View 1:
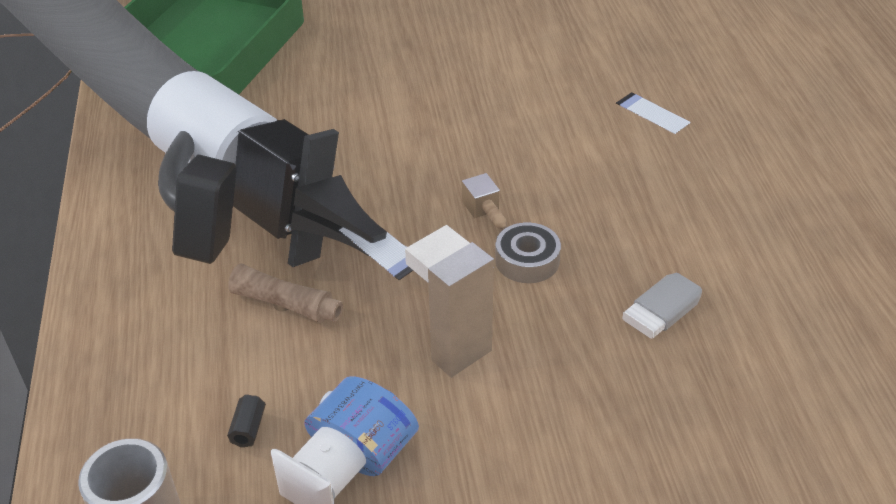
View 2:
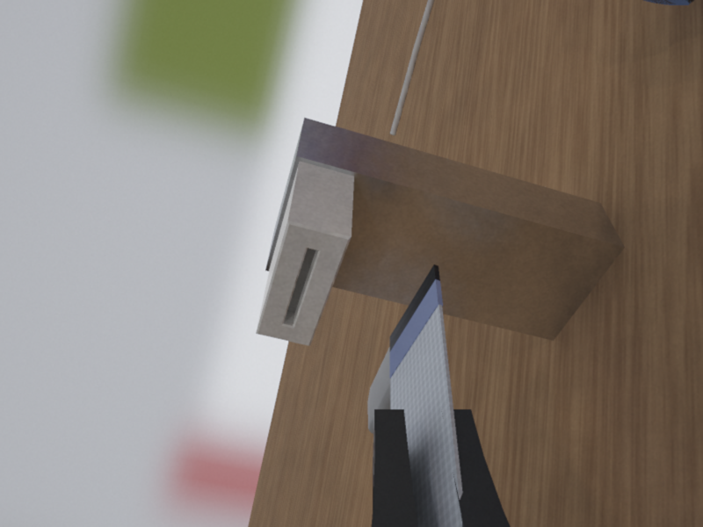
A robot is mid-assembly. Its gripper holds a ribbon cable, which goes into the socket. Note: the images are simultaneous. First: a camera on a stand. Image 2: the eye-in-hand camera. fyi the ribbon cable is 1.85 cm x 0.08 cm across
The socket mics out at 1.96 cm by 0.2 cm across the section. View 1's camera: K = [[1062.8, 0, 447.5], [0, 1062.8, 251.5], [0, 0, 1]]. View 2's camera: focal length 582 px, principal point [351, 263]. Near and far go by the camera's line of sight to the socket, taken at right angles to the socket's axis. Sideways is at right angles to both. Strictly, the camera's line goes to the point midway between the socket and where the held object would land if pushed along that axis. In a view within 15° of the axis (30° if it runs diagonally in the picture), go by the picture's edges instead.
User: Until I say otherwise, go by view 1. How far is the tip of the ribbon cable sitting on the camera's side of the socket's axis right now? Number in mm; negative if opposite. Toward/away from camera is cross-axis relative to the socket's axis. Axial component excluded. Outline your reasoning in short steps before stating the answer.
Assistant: View 1: tip at [411, 271], socket at [425, 243]
View 2: tip at [412, 303], socket at [299, 290]
Let g be the gap along the axis, d the offset away from view 1's camera, and s the offset downward in view 1
s ≈ 16.4 mm
In view 1 it looks -3.4 mm out along the axis: 0.82 g - 0.58 d + 0.01 s = -3.4
In view 2 it looks -0.5 mm out along the axis: 0.68 g + 0.47 d - 0.57 s = -0.5
Solving: g = 4.4 mm, d = 12.4 mm
Answer: -12.4
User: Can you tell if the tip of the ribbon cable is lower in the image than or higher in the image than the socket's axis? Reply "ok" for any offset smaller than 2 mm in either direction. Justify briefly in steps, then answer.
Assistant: Tip at [411, 271], socket at [425, 243]
Gap along the axis ≈ 4.3 mm
Pushed straight in, it lands at [416, 275]
Its miss has a component of 30.2 px toward the bottom of the picture
Scale that way ≈ 1.84 px/mm
Offset = 30.2 / 1.84 = 16.4 mm
Answer: lower
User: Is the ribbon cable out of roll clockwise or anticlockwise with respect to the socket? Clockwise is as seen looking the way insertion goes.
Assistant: clockwise
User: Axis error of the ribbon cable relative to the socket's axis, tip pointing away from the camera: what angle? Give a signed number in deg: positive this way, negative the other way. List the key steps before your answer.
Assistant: Tip at [411, 271]
20 mm back along its center line: [388, 252]
If it were straight, that would be at [389, 252]
The difference has a component of 0.9 px nearer to the camera
At about 1.07 px/mm, that's 0.9 / 1.07 = 0.8 mm
Its back end leans asin(0.8 / 20) = 2° that way, so its tip points further from the camera
Answer: 2
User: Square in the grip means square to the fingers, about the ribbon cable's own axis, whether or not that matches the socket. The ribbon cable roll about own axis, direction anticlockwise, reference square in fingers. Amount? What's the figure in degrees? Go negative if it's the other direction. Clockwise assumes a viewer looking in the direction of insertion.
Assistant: -21
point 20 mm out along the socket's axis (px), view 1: [402, 225]
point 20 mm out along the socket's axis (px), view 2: [287, 375]
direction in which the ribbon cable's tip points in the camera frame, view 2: [0.05, -0.61, 0.79]
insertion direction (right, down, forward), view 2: [0.03, -0.63, 0.77]
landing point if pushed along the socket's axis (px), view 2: [411, 286]
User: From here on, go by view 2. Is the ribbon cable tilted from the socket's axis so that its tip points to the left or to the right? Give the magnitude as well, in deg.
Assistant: right, 1°
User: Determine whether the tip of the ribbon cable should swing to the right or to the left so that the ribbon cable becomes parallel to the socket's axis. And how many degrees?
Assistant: left, 1°
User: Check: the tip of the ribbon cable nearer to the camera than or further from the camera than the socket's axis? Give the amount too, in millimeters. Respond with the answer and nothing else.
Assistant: nearer, 1.8 mm
